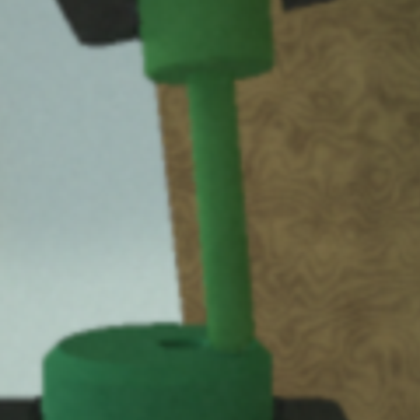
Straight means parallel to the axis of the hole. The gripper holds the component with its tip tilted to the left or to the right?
The tip is tilted to the right.
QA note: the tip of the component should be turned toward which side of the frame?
Left
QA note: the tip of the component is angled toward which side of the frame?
Right
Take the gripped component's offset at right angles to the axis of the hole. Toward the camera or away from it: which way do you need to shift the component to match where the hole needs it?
Away
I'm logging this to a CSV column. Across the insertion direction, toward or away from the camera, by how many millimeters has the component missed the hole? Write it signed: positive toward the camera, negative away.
6.7
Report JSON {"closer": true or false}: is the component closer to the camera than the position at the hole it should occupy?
{"closer": true}
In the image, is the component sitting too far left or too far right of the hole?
Right
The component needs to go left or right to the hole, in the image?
Left
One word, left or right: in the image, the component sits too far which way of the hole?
right
